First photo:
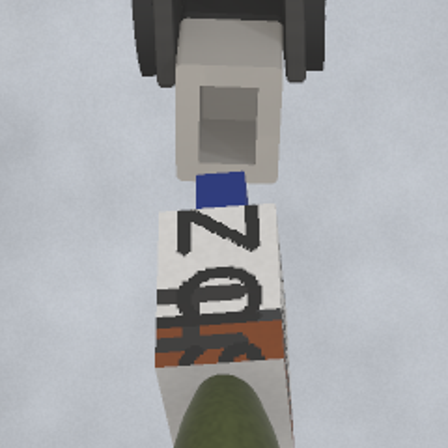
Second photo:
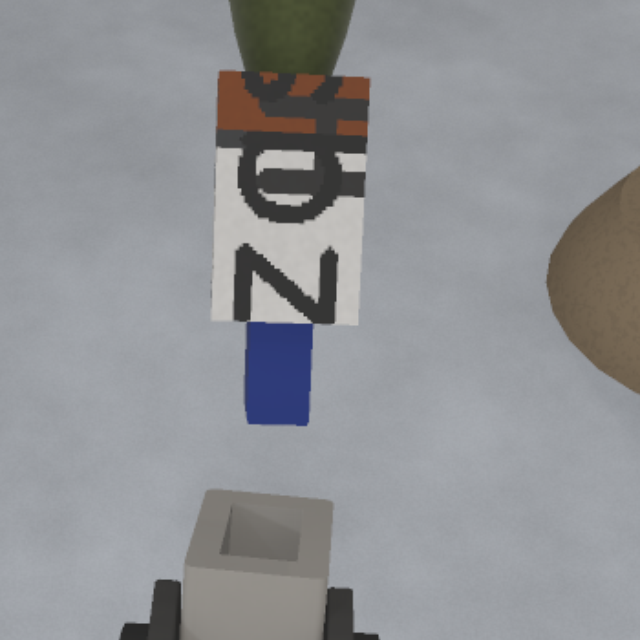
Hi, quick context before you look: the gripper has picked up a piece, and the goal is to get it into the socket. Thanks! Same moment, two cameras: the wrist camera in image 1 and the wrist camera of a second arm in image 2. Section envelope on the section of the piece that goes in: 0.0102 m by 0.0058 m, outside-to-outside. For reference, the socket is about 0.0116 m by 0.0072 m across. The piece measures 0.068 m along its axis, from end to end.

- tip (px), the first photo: x=224, y=200
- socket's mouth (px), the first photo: x=227, y=126
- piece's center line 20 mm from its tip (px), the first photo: x=226, y=331
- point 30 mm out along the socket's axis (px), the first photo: x=219, y=282
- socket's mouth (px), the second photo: x=263, y=530
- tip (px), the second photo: x=274, y=414
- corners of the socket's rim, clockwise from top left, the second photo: x=232, y=502, x=303, y=509, x=297, y=561, x=219, y=554
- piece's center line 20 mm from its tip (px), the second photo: x=283, y=206
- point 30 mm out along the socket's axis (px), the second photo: x=287, y=225
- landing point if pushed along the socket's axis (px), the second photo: x=266, y=514
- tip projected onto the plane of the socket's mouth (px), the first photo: x=227, y=150
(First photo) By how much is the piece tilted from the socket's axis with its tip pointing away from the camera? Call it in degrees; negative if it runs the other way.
-9
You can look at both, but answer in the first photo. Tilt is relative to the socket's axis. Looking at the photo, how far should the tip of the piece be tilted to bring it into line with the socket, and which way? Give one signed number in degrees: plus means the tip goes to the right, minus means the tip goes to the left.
3°
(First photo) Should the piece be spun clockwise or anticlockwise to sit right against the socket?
clockwise
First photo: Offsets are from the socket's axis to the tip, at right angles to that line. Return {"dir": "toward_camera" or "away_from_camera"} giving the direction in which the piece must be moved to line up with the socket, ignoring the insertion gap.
{"dir": "toward_camera"}
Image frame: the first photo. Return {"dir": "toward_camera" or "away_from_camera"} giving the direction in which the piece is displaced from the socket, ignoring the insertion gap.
{"dir": "away_from_camera"}
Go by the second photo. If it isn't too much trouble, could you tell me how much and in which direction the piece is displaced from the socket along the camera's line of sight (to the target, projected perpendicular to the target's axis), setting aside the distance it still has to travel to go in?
3.7 mm away from the camera
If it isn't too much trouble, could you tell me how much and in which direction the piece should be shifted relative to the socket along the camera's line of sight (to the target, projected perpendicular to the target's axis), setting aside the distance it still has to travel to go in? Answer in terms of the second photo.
3.7 mm toward the camera
